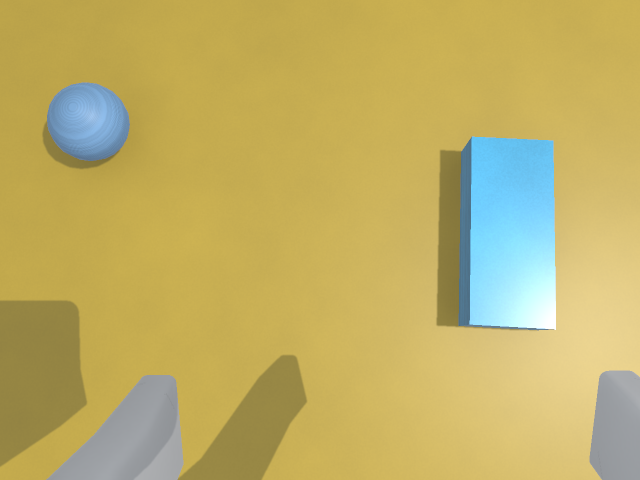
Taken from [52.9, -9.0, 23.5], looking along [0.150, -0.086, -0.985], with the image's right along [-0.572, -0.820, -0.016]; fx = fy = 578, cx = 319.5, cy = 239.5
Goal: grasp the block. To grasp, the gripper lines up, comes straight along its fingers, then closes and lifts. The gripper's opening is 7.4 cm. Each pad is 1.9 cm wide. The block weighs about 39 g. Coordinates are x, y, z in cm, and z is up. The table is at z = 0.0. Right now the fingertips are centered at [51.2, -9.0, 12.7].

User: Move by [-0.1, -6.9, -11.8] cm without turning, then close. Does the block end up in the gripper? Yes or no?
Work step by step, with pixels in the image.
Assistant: Open fingertips: [405, 279] and [595, 276]
Their height above the table: 0.9 cm
Way in: clear.
The fingers overlap it by 1.5 cm from their tips.
Width at the pads: 3.2 cm
Once gripped, the pads press on it head-on.
Weight: about 39 g
Center of mass: [505, 234]
The pads can hold that.
Answer: Yes

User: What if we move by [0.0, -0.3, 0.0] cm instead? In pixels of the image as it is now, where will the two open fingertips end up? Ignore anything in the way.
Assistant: [192, 414] and [606, 410]

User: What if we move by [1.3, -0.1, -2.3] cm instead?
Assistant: [178, 355] and [513, 352]
